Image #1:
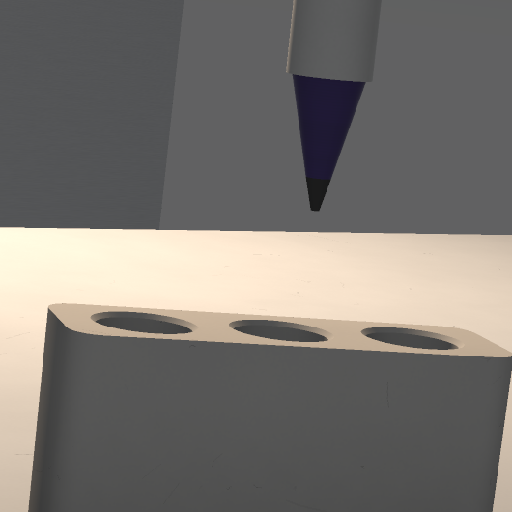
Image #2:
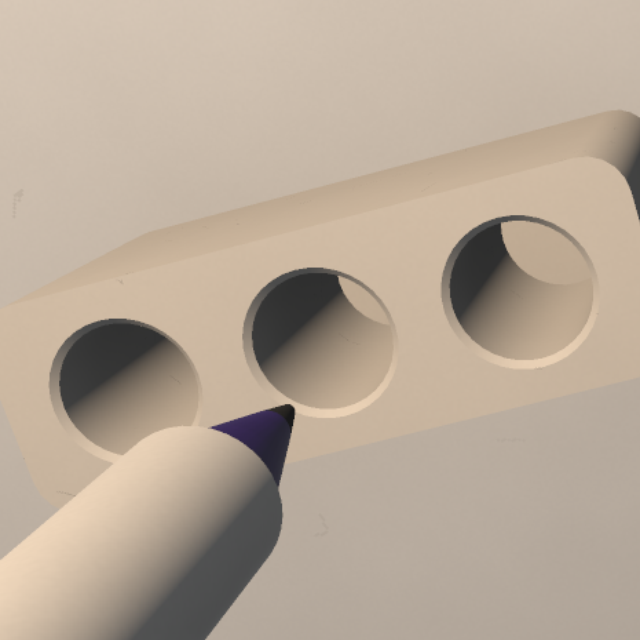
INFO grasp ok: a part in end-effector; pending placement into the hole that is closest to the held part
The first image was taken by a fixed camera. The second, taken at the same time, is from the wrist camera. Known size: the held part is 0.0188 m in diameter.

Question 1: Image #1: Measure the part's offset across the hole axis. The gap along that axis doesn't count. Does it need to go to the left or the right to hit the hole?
left
